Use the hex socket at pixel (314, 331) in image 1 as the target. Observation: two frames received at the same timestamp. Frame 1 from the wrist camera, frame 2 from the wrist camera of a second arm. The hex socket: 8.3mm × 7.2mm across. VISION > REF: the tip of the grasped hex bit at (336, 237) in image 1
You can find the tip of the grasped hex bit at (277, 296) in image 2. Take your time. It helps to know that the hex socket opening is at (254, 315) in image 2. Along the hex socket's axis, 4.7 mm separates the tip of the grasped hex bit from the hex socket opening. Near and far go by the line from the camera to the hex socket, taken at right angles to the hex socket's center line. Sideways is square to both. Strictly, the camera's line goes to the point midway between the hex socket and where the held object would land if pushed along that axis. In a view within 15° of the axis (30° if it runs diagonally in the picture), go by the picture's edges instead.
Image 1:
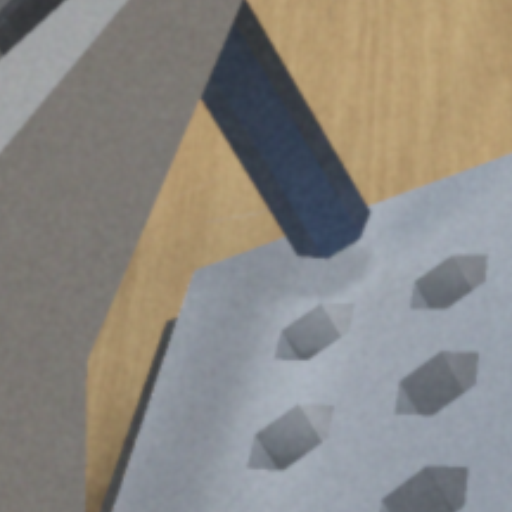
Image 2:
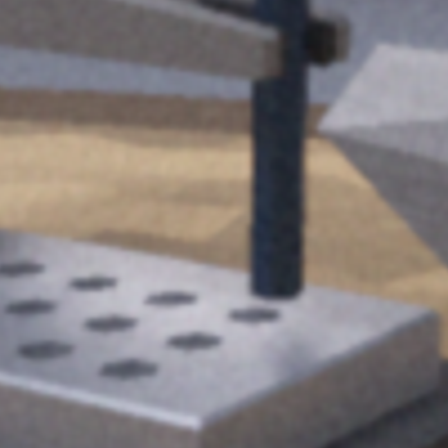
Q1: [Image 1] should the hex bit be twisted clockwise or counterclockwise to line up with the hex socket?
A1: counterclockwise
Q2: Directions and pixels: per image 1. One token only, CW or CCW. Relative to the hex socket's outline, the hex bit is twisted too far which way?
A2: CW
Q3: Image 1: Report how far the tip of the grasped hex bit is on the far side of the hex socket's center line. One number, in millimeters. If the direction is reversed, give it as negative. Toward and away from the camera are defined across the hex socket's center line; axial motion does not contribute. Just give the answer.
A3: +4
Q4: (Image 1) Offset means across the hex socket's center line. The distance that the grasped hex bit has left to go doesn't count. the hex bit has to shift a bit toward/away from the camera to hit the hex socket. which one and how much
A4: toward, 4 mm
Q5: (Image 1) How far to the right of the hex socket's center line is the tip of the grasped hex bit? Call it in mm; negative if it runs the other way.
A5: +6
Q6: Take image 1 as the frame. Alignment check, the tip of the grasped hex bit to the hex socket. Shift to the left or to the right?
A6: left
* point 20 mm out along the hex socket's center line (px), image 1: (208, 157)
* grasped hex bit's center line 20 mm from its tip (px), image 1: (232, 63)
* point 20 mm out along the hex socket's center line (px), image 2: (252, 170)
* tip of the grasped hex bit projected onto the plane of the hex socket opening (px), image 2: (277, 330)
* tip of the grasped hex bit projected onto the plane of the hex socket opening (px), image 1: (359, 275)
